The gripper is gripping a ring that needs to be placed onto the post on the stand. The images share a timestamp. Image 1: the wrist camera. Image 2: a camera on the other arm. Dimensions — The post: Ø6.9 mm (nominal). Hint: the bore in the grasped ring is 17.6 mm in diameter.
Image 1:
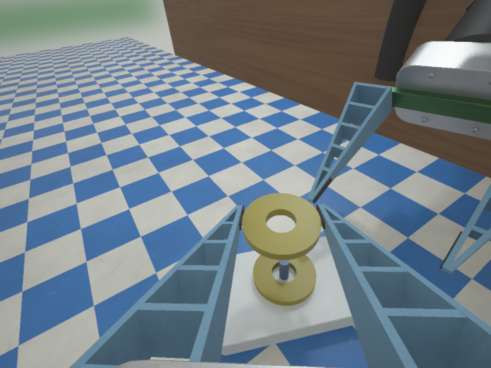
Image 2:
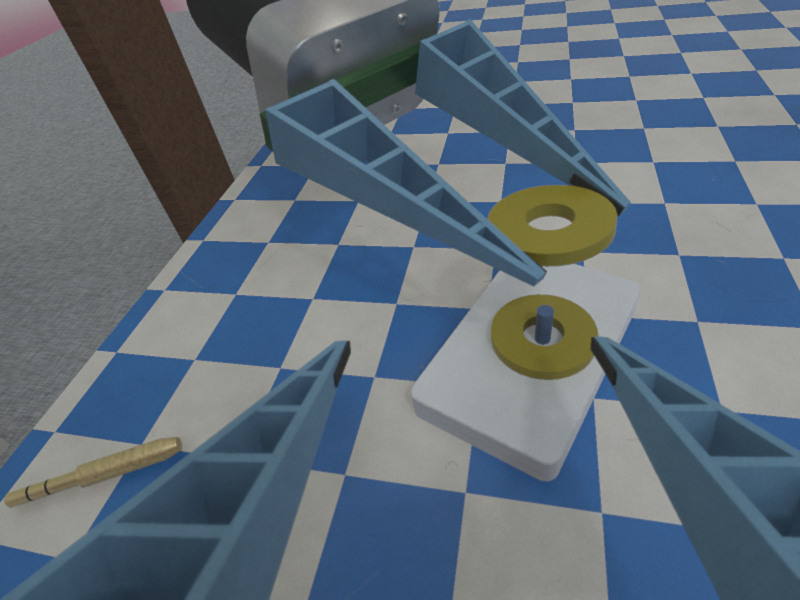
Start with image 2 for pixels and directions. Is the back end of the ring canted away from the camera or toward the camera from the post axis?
Away
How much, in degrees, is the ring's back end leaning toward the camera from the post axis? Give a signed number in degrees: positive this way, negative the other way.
-2.3
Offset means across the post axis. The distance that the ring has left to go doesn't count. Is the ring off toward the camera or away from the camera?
away from the camera
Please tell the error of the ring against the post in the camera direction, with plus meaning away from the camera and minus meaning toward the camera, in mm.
+4.4 mm
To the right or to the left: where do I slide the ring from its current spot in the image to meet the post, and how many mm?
To the right, 1.6 mm
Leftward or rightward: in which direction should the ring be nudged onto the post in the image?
Rightward
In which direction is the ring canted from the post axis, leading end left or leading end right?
Right
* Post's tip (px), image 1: [284, 261]
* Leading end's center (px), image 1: [280, 226]
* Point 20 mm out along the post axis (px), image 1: [284, 242]
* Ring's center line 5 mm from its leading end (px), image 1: [280, 221]
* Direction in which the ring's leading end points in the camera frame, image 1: [0.08, 0.74, 0.67]
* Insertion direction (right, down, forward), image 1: [0.08, 0.79, 0.61]
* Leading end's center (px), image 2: [549, 229]
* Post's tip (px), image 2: [545, 310]
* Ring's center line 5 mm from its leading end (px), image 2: [549, 217]
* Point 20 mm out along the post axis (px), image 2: [549, 275]
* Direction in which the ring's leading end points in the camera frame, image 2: [0.18, 0.74, 0.65]
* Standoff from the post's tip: 38.7 mm
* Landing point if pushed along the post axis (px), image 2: [542, 302]
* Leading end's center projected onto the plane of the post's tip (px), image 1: [280, 265]
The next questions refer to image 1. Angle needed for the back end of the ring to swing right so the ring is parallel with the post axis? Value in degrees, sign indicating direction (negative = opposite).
-0.4
